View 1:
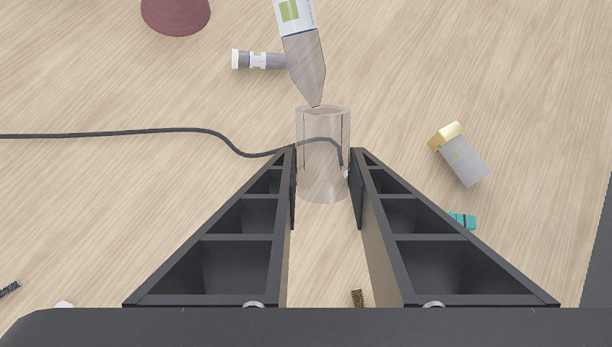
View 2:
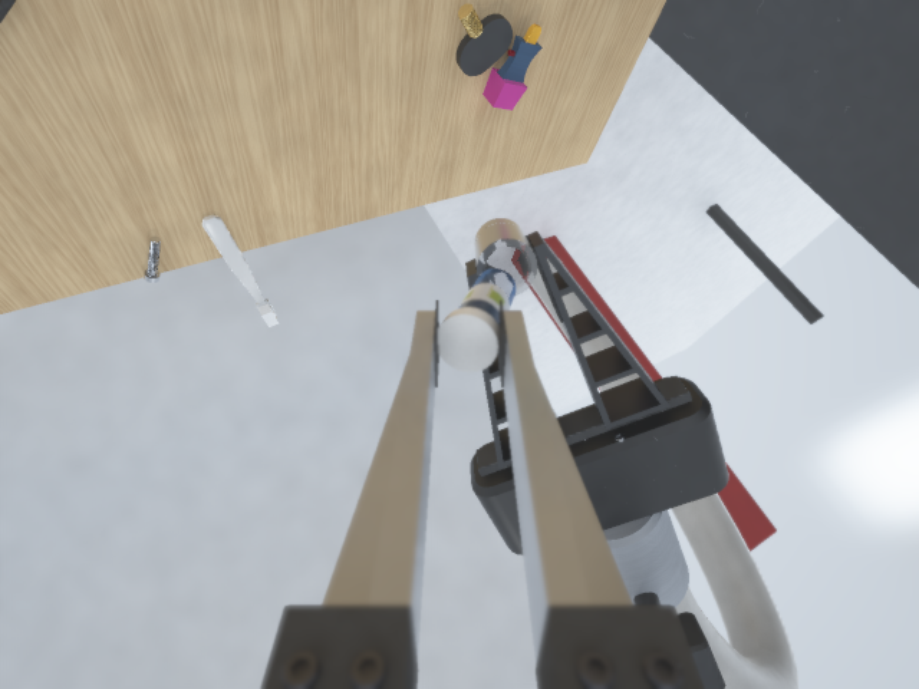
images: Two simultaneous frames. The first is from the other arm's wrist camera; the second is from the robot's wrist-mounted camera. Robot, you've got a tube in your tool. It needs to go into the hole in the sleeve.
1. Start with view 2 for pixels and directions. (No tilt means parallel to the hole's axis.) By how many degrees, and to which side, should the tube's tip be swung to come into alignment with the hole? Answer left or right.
13.3 degrees, left
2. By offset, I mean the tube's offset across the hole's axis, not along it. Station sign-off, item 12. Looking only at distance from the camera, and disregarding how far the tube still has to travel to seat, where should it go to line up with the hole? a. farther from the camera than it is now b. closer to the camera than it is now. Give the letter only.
b
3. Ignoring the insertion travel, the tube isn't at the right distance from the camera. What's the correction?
Bring it closer to the camera.
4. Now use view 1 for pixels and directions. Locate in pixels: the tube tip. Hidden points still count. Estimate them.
(315,106)
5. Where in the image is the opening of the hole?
(322,109)
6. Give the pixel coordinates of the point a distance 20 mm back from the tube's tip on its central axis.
(304,56)
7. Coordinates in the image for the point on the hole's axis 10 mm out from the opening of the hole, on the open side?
(323,84)
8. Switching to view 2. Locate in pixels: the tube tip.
(501,276)
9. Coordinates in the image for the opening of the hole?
(507,268)
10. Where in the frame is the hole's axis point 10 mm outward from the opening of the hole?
(509,277)
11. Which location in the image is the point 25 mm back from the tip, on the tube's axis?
(489,300)
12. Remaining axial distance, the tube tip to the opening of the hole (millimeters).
1.4 mm
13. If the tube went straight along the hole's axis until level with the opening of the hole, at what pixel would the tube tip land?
(501,275)
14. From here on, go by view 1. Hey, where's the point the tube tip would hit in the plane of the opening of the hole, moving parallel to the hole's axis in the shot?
(315,109)
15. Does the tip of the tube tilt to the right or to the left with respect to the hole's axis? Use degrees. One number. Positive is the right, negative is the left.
+12.8
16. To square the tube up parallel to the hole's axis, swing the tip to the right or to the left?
Left
